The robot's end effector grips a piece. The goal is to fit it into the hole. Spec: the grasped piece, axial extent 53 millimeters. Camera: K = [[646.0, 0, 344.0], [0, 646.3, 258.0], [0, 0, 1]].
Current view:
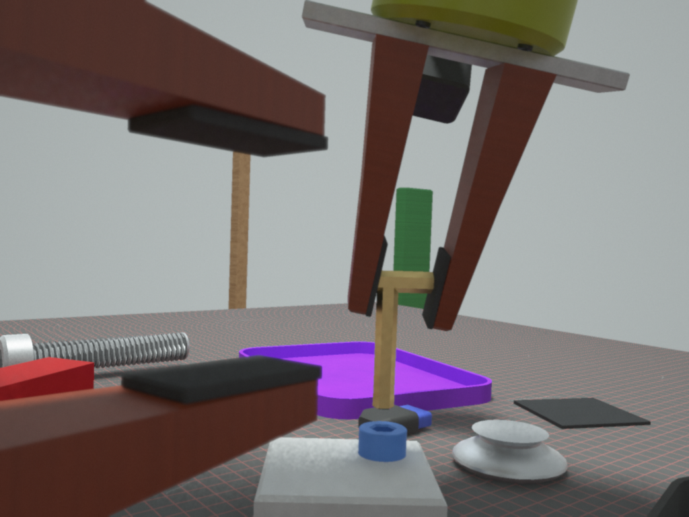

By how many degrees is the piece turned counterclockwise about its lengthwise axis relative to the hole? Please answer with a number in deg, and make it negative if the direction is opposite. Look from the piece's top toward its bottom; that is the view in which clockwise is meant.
0.0
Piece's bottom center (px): (383, 407)
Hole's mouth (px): (382, 427)
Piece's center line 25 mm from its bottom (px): (385, 343)
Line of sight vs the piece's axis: 74.9°
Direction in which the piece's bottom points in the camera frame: [-0.04, 1.00, 0.04]
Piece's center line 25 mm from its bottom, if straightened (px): (385, 343)
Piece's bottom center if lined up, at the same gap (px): (383, 407)
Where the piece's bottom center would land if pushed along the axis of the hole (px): (382, 427)
